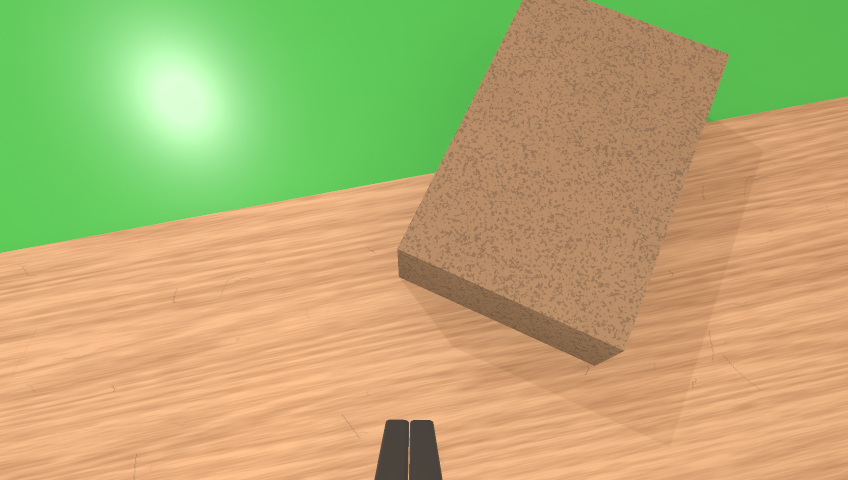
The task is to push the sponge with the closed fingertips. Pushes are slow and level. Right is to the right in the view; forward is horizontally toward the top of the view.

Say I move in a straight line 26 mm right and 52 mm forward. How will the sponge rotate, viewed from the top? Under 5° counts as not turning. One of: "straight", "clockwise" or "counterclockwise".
straight
